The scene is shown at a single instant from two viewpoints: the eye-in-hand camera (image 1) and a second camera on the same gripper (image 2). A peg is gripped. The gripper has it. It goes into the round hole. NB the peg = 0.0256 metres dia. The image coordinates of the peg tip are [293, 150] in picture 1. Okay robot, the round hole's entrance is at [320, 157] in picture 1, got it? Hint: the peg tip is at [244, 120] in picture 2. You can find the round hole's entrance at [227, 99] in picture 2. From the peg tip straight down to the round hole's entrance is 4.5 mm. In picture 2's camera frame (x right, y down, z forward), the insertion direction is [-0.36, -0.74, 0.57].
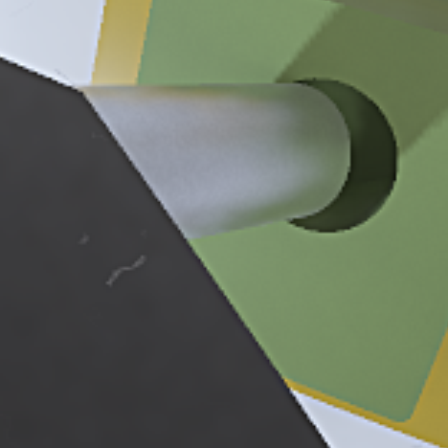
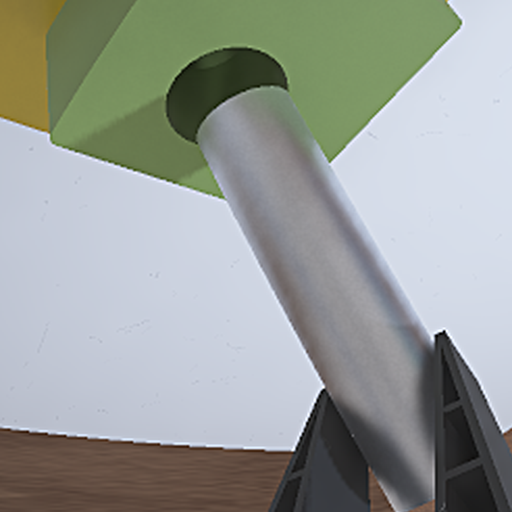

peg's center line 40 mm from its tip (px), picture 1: [157, 164]
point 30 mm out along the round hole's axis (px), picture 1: [275, 205]
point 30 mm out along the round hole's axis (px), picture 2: [258, 185]
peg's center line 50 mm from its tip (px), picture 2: [340, 296]
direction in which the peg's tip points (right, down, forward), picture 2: [-0.49, -0.83, 0.26]
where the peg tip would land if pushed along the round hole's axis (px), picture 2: [239, 108]
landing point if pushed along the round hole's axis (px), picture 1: [299, 144]
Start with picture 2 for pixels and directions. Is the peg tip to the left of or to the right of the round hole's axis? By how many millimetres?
right, 2.1 mm
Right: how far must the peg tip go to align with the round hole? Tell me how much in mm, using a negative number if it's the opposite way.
-2.1
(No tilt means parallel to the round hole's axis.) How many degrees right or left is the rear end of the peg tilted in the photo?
7° right.
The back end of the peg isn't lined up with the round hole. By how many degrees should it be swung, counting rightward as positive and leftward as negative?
-7°
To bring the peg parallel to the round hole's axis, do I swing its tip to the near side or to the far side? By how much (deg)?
far side, 19°
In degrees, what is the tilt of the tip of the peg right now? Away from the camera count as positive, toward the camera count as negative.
-19°
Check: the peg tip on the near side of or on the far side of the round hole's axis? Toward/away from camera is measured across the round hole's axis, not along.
far side
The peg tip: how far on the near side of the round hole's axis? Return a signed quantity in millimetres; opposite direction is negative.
-4.4
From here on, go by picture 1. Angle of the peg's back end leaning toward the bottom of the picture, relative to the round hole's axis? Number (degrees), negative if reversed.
-9
